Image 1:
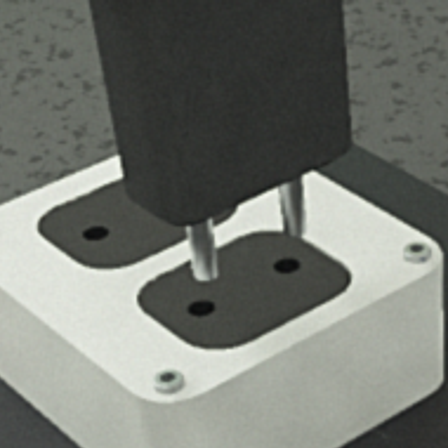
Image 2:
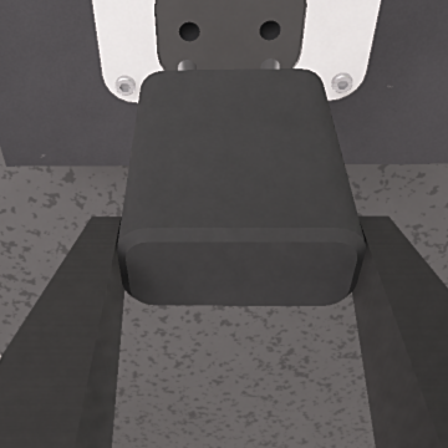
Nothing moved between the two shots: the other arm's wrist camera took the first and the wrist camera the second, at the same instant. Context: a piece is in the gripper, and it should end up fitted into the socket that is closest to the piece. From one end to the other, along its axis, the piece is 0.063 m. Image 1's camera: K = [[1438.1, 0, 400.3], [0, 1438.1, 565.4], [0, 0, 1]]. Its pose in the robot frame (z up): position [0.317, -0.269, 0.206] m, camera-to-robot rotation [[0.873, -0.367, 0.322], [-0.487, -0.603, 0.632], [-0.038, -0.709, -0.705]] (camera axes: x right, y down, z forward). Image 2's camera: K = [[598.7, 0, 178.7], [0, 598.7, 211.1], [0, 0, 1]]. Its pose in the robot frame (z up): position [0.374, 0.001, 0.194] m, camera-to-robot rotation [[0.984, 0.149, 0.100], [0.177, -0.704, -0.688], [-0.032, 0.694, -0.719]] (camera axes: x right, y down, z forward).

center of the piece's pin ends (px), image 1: [252, 253]
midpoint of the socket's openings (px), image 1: [244, 286]
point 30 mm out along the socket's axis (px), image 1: [223, 130]
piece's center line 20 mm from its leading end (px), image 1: [238, 147]
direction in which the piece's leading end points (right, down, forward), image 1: [0.04, 0.71, 0.70]
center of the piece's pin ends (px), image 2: [228, 66]
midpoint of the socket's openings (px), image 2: [229, 31]
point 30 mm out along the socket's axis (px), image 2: [233, 102]
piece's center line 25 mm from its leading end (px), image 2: [231, 131]
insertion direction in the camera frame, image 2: [0.03, -0.69, 0.72]
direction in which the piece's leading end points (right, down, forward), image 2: [0.03, -0.69, 0.72]
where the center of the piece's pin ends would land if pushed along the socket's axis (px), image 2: [227, 47]
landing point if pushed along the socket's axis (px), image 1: [257, 297]
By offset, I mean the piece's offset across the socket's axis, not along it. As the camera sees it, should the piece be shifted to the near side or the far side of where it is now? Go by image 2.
the near side
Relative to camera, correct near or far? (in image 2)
Near
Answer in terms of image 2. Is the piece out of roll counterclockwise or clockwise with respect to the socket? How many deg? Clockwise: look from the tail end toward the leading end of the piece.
0°
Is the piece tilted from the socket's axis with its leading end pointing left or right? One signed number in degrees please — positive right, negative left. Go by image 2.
0
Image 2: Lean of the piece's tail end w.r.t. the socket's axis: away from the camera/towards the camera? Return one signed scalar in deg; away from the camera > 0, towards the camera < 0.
0
